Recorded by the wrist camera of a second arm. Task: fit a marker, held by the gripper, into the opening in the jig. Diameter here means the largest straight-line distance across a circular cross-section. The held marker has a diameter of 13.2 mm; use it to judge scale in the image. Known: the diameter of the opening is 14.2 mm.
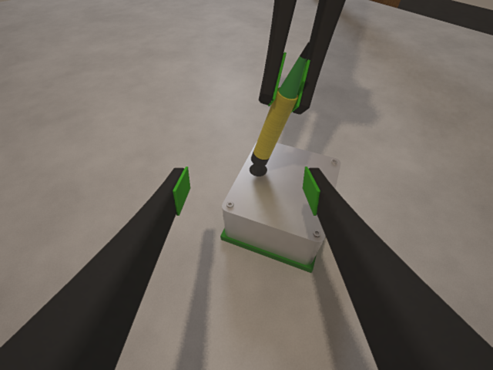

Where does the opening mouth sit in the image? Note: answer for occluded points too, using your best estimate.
[258, 169]

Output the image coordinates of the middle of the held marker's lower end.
[258, 161]

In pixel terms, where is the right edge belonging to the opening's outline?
[267, 170]

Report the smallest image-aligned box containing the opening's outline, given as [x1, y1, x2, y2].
[249, 163, 267, 176]

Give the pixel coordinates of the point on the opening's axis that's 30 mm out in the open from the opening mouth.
[260, 140]

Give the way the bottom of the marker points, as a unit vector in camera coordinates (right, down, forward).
[-0.26, 0.61, 0.75]

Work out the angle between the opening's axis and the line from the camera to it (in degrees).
42.7°

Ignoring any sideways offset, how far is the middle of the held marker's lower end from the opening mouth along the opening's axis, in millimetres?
7.1 mm

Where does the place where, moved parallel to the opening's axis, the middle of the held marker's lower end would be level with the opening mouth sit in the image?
[258, 167]

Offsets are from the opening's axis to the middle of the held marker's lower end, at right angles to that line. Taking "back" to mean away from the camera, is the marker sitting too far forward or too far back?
too far back

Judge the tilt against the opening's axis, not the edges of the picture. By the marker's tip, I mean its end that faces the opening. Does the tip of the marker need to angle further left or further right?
Further right
